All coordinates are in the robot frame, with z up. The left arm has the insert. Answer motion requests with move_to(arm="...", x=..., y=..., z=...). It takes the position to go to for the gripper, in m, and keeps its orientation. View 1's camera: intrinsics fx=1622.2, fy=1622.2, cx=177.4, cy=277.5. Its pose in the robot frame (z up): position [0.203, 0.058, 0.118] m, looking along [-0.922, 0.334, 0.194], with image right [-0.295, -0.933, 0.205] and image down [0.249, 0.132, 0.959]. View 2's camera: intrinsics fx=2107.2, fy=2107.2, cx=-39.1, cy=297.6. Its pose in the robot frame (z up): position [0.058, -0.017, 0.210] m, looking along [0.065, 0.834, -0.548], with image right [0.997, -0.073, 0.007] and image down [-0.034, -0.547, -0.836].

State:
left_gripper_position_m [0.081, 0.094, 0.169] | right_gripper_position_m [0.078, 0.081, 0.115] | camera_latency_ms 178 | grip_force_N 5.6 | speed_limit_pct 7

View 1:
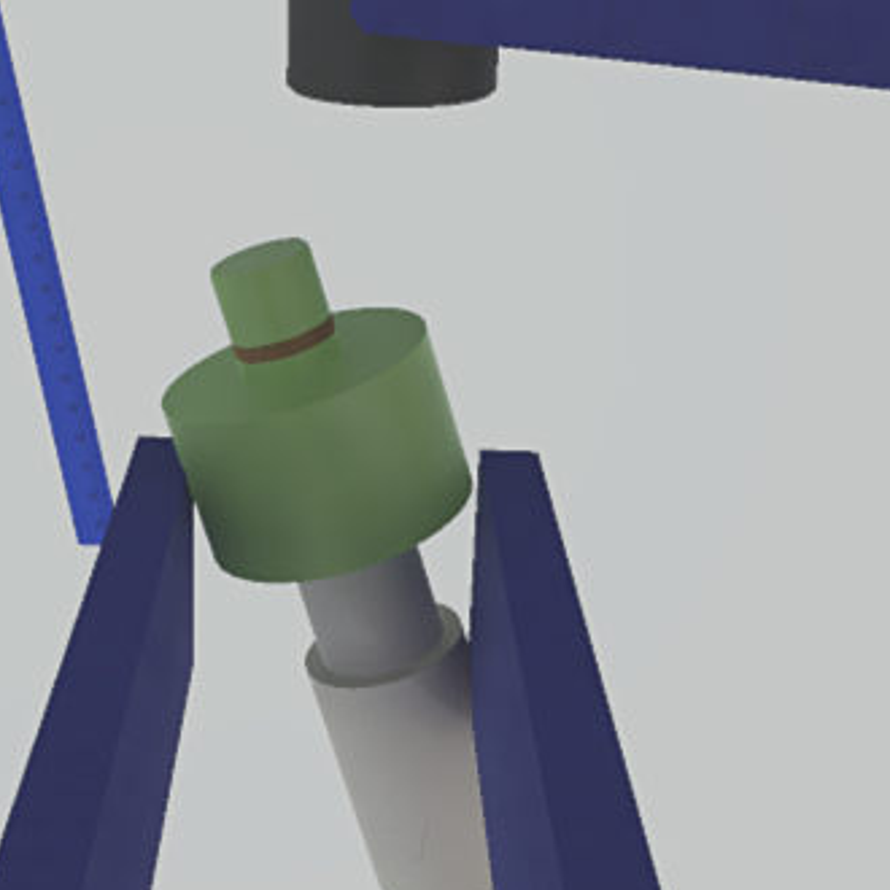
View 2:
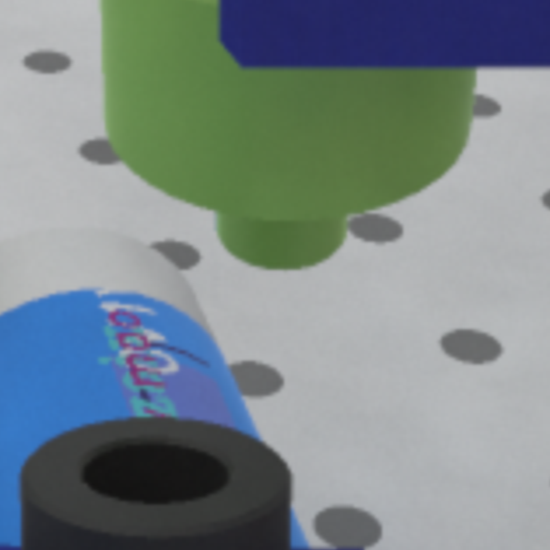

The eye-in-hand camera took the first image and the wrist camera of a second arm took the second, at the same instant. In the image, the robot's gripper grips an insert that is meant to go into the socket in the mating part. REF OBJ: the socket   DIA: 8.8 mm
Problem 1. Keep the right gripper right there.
move_to(arm="right", x=0.078, y=0.081, z=0.115)

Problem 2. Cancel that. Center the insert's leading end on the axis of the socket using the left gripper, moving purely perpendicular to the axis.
move_to(arm="left", x=0.072, y=0.086, z=0.171)
